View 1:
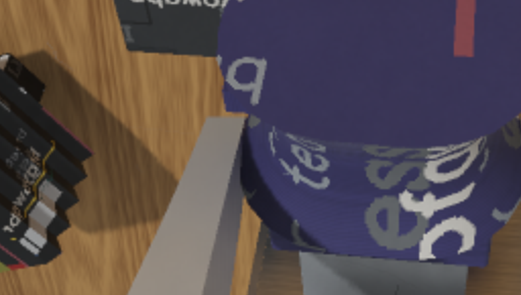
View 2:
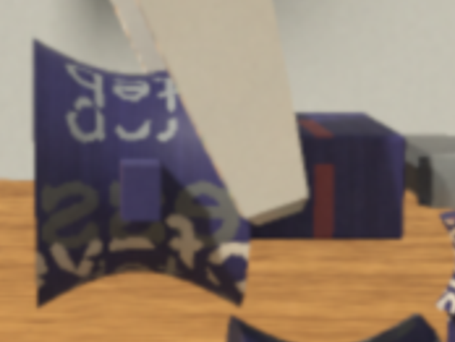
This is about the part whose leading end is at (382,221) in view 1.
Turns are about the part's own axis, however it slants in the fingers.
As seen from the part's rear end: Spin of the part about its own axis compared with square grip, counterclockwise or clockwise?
Clockwise
